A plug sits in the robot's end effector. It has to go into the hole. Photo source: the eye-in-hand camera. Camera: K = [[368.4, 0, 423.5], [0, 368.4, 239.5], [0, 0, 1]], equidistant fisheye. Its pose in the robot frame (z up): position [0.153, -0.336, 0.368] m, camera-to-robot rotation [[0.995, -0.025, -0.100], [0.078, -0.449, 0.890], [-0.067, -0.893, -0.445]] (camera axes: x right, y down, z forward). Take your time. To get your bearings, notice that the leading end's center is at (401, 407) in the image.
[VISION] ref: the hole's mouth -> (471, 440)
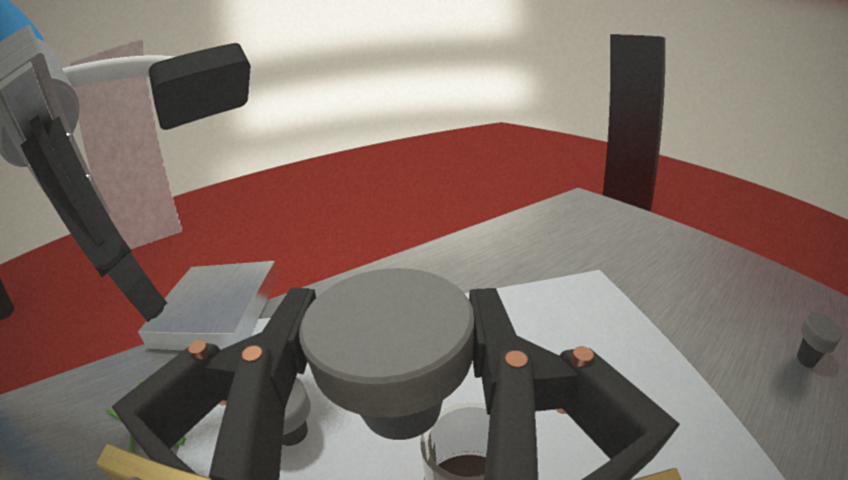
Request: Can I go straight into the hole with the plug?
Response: Not yet. Move the plug 22.3 mm right and 1.6 mm farther from the camera. Then push it straight in.
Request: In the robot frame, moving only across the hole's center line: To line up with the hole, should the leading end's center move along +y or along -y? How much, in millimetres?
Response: +y, 3.9 mm
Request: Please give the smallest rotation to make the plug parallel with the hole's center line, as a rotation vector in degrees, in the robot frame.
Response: [-1, 0, 0]
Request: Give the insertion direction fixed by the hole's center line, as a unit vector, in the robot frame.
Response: [0.00, 0.00, -1.00]
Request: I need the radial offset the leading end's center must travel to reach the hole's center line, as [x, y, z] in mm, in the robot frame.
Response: [22.0, 3.9, 0.0]
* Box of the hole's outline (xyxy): [428, 407, 514, 476]
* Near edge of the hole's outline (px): (476, 476)
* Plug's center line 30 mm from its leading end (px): (388, 338)
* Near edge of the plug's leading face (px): (400, 440)
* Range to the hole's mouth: 13.9 cm
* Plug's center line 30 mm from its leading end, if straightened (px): (389, 336)
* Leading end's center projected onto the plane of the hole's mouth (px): (409, 448)
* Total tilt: 1°
